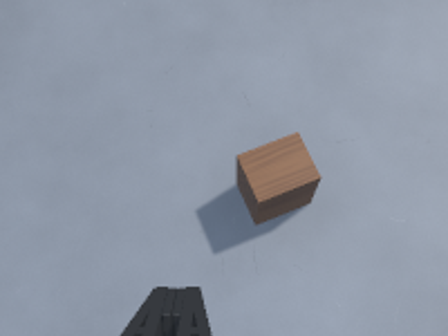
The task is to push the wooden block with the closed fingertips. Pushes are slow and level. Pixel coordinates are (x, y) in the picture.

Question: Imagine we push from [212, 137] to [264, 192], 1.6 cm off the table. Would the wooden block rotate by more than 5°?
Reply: Yes
